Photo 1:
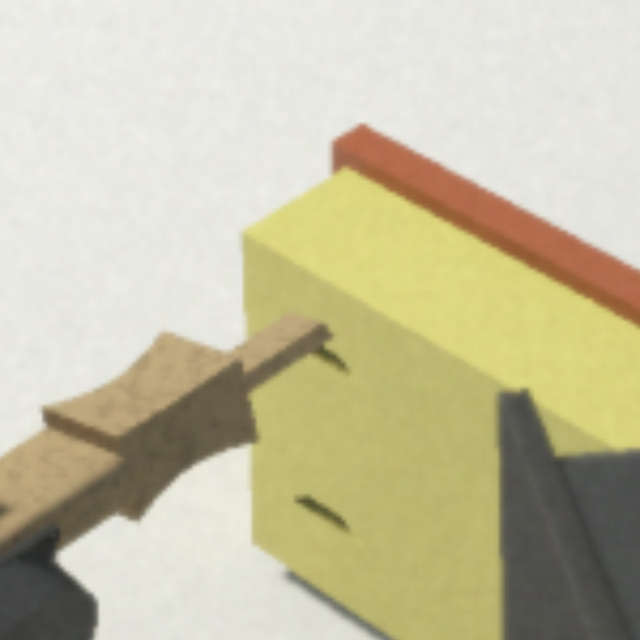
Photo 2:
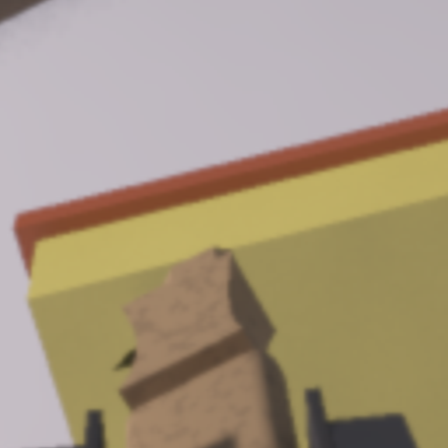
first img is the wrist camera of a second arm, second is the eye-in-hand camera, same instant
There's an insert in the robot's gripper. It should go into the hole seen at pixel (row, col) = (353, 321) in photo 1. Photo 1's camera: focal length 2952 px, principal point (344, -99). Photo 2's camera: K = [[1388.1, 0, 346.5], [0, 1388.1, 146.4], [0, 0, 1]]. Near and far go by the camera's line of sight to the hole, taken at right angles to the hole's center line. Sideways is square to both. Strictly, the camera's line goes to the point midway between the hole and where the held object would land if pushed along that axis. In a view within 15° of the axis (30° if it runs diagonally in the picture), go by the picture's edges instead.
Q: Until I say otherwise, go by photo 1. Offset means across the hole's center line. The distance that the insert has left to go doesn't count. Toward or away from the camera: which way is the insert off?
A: Toward the camera
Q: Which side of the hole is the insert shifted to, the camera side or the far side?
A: The camera side, 14 mm.
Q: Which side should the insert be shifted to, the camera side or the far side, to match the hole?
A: The far side, 14 mm.
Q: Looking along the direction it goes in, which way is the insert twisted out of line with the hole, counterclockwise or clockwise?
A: It's twisted 14° counterclockwise out of line.
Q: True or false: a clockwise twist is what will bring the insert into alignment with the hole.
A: True
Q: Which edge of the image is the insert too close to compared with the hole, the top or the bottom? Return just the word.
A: top
